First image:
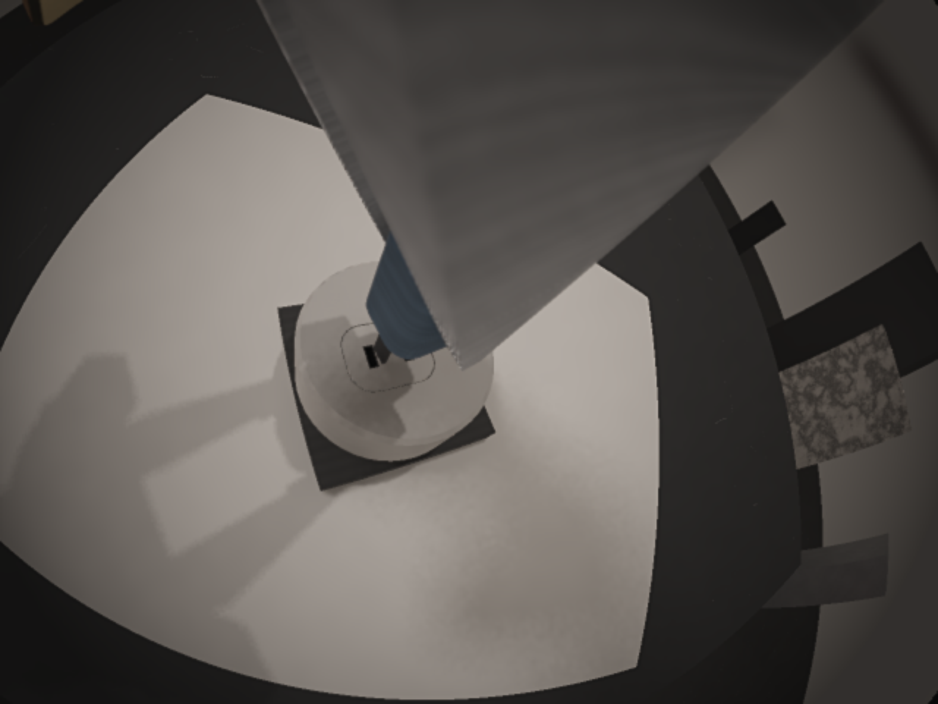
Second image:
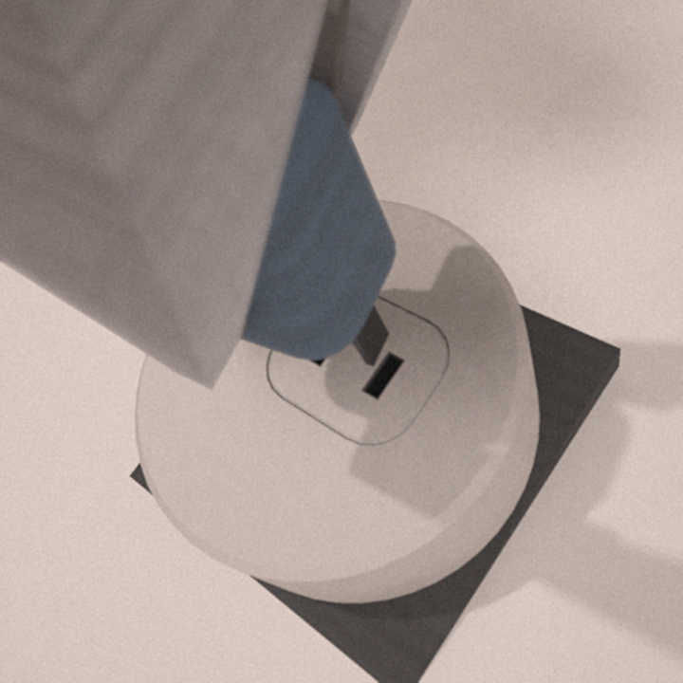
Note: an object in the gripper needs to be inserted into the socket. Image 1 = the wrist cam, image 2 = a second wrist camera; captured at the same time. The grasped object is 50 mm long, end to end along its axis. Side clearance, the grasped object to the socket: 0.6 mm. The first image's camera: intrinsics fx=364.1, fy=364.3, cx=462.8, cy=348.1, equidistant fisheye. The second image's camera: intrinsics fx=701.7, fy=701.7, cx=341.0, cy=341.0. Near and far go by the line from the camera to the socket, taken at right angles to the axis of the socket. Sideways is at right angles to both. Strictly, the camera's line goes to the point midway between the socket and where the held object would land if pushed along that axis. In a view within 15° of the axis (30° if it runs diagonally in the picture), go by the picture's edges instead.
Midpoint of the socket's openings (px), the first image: (388, 353)
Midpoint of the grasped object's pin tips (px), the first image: (396, 349)
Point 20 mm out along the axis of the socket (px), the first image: (404, 321)
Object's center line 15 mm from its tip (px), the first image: (408, 325)
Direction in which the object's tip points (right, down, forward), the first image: [-0.40, 0.46, 0.79]
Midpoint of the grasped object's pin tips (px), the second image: (345, 339)
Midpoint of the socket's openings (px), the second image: (354, 359)
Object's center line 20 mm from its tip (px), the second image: (304, 278)
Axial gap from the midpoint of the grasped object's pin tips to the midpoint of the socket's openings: 4 mm
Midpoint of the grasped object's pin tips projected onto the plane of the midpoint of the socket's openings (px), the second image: (353, 350)
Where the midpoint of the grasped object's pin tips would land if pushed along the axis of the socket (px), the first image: (392, 355)
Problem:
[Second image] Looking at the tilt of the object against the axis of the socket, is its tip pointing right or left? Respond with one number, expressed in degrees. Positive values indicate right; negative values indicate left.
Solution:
0
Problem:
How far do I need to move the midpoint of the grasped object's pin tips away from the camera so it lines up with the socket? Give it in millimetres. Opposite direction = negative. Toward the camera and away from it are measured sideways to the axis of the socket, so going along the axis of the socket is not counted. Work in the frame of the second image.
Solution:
-2
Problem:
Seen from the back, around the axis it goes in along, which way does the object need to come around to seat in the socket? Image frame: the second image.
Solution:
Clockwise
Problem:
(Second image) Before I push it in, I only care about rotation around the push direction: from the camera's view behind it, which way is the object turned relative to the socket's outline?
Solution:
Counterclockwise
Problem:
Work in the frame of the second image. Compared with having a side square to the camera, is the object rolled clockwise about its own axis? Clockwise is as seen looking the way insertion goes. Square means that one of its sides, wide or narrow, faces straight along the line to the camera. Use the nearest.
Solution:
No
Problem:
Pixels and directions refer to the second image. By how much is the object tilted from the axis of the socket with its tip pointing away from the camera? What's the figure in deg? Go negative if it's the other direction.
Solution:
0
